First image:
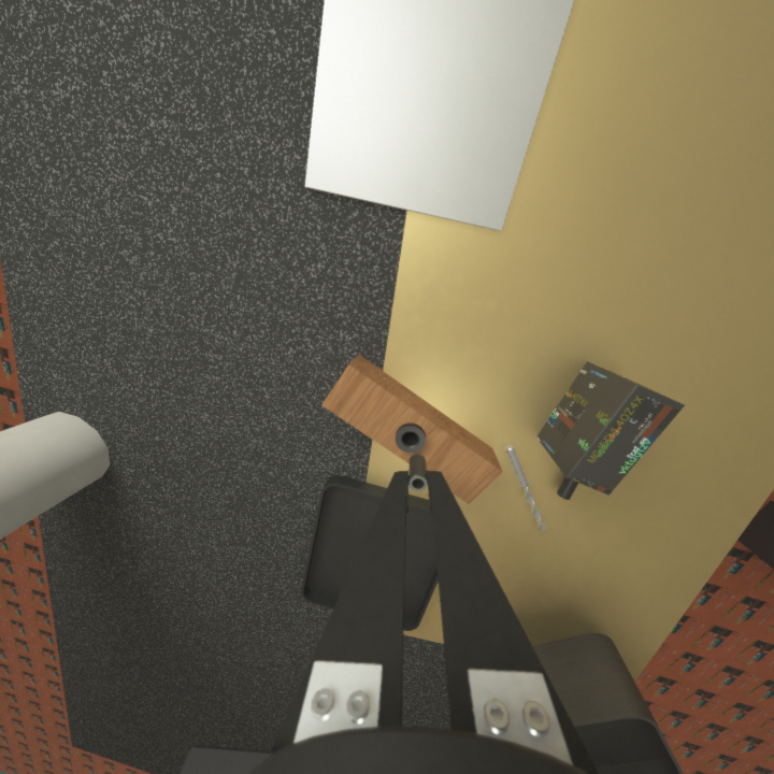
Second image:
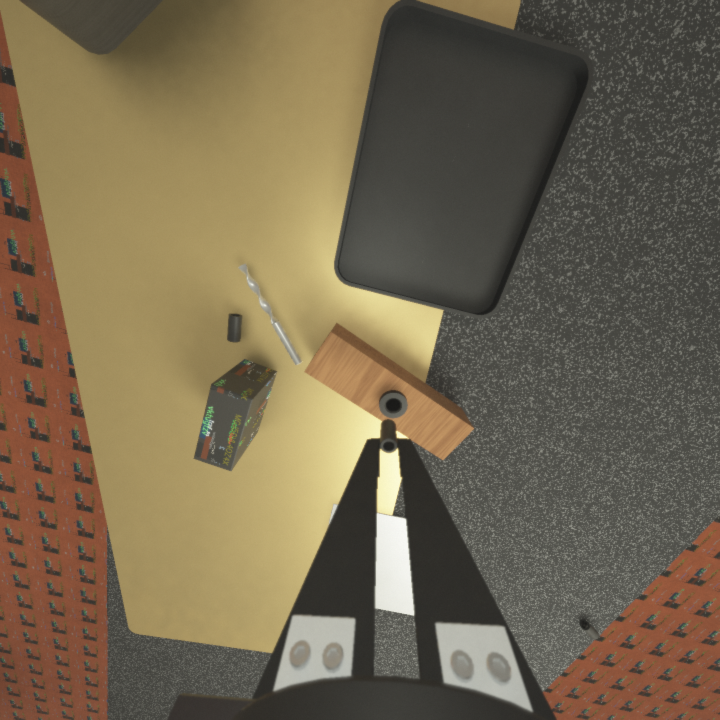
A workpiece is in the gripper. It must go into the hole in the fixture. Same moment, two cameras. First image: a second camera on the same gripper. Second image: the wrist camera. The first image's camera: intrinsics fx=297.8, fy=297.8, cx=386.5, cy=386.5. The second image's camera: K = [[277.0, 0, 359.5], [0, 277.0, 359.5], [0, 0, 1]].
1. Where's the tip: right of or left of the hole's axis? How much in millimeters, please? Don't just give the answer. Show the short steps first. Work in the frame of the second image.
Tip at (388, 426), hole at (393, 405)
Gap along the axis ≈ 24.6 mm
Pushed straight in, it lands at (386, 405)
Its miss has a component of 7.2 px left
Scale that way ≈ 1.48 px/mm
Offset = 7.2 / 1.48 = 4.9 mm
=> Left, 4.9 mm
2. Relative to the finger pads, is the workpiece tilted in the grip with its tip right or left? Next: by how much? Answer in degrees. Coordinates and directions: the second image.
0°
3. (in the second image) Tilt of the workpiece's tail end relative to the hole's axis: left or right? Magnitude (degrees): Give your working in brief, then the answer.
Tip at (388, 426)
10 mm back along its center line: (388, 435)
If it were straight, that would be at (389, 435)
The difference has a component of 0.7 px left
At about 1.78 px/mm, that's 0.7 / 1.78 = 0.4 mm
Its tail end leans asin(0.4 / 10) = 2° that way, so its tip points right
=> Left, 2°
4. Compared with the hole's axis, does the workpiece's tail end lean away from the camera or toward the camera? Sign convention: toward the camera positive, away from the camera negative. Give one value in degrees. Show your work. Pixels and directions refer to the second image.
Tip at (388, 426)
10 mm back along its center line: (388, 435)
If it were straight, that would be at (389, 435)
The difference has a component of 0.1 px toward the camera
At about 1.52 px/mm, that's 0.1 / 1.52 = 0.1 mm
Its tail end leans asin(0.1 / 10) = 1° that way, so its tip points away from the camera
=> 1
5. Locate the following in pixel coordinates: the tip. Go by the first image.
(417, 461)
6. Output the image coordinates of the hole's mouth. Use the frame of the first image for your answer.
(410, 439)
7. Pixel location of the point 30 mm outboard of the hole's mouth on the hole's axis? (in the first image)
(408, 466)
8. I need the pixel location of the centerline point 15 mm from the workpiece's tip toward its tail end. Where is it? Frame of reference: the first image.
(417, 478)
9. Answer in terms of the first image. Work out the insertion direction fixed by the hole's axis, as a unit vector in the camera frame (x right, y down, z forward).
[0.11, -0.32, 0.94]
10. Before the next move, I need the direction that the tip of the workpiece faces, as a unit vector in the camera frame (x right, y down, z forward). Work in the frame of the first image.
[0.08, -0.33, 0.94]
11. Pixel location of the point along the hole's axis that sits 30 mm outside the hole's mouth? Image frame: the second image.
(397, 431)
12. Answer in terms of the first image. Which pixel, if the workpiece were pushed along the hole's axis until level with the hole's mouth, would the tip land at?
(418, 439)
